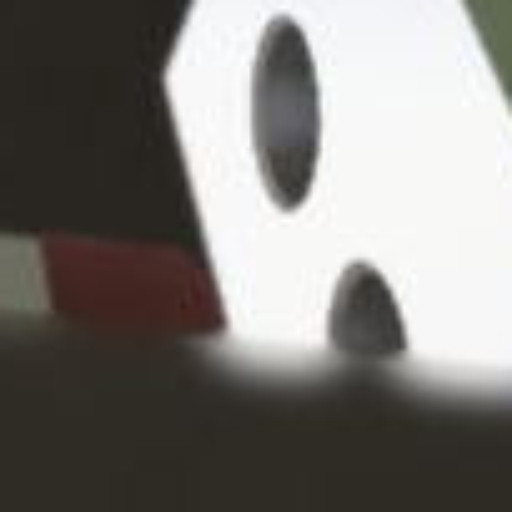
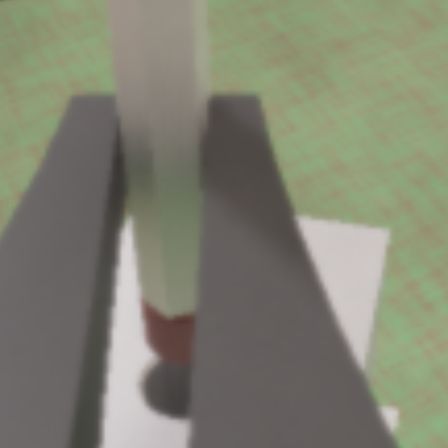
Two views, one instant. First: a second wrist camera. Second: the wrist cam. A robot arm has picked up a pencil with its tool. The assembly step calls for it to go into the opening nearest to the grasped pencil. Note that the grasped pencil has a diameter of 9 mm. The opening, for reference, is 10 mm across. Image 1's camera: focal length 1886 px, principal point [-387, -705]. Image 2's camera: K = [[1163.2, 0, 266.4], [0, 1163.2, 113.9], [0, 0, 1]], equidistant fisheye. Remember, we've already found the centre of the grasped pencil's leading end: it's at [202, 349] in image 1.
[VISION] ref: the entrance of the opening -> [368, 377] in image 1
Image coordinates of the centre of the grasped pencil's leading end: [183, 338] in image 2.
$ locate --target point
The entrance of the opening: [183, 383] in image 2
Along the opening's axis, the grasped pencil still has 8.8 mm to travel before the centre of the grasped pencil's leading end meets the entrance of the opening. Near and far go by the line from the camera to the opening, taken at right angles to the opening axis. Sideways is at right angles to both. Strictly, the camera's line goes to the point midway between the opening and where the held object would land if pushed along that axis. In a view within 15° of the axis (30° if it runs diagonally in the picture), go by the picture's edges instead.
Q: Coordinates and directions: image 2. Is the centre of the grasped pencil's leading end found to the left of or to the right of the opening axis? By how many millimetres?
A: Right, 0.4 mm
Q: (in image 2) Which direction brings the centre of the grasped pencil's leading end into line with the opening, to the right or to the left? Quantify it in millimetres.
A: Left, 0.4 mm
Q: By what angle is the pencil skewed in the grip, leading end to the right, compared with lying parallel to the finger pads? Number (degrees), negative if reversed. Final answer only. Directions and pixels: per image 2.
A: 0.0
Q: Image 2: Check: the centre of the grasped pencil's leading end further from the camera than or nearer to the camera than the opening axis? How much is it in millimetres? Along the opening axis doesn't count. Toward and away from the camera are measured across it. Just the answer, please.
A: Further, 0.1 mm
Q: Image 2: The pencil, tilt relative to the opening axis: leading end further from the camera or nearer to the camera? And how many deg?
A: 0.0 degrees
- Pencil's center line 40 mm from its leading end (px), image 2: [161, 65]
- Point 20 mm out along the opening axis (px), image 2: [174, 275]
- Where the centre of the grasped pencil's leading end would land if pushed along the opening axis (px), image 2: [187, 382]
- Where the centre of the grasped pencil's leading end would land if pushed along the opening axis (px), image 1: [369, 369]
